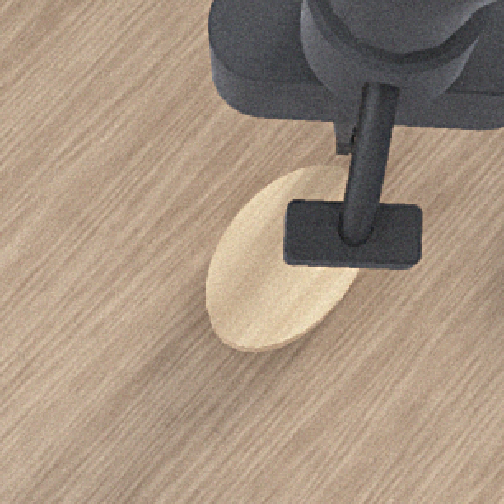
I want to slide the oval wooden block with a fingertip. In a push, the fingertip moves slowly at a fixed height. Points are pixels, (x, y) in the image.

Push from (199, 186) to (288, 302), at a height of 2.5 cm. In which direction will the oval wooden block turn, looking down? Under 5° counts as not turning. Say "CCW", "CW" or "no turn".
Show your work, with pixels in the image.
In the image, it goes mostly down.
The center of mass is at (288, 259).
The push's line passes left of the center of mass.
Pushing down, left of the center of mass, turns it counterclockwise.
Answer: CCW
